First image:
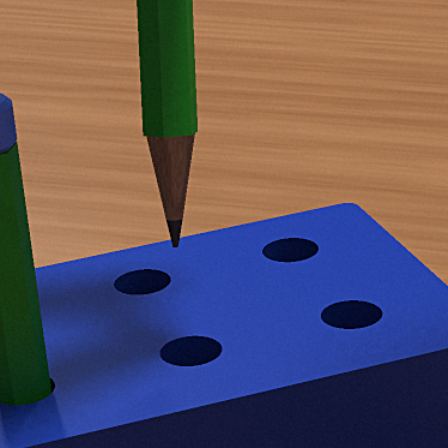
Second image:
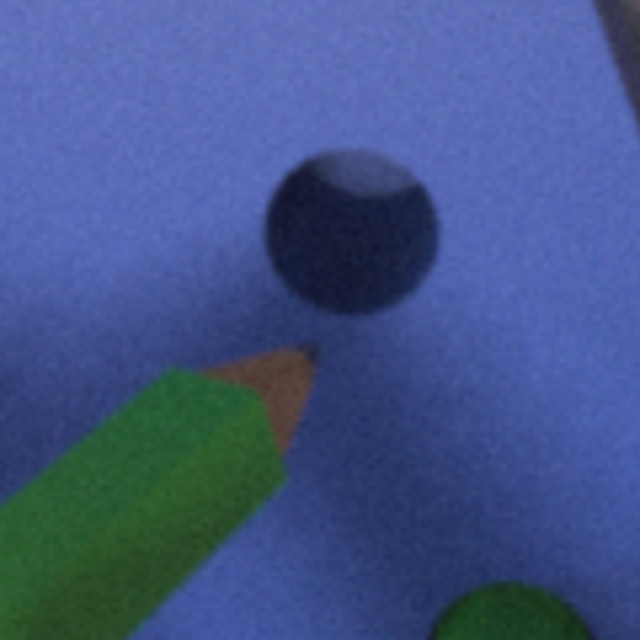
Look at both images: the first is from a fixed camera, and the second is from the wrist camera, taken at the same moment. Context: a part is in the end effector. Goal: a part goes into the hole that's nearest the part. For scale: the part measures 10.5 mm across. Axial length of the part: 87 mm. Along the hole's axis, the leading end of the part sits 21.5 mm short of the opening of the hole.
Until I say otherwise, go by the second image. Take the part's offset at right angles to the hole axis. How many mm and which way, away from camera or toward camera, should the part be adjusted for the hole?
1.3 mm toward the camera.
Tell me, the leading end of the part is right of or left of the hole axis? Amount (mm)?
1.0 mm left
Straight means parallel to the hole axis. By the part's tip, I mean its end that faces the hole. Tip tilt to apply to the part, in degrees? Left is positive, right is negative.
+14.4°
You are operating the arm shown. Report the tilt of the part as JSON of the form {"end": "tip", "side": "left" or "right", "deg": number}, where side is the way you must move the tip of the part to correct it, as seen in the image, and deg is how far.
{"end": "tip", "side": "left", "deg": 14.4}
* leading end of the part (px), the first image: [175, 246]
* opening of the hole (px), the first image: [190, 350]
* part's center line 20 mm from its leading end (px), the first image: [170, 139]
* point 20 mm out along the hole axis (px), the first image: [182, 256]
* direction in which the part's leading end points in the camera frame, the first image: [0.05, 0.98, 0.20]
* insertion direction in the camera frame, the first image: [0.10, 0.90, 0.43]
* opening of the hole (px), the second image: [351, 232]
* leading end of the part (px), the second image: [315, 349]
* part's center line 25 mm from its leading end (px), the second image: [178, 472]
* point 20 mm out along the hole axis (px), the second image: [335, 325]
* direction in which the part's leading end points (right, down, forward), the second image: [0.46, -0.20, 0.86]
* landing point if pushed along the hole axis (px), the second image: [334, 247]
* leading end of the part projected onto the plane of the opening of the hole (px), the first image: [185, 348]
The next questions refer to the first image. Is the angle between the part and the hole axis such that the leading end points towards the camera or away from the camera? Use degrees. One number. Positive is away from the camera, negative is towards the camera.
-14.2
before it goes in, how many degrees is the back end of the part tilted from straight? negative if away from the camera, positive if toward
-14.2°
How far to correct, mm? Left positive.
-1.0 mm
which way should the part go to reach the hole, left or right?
right
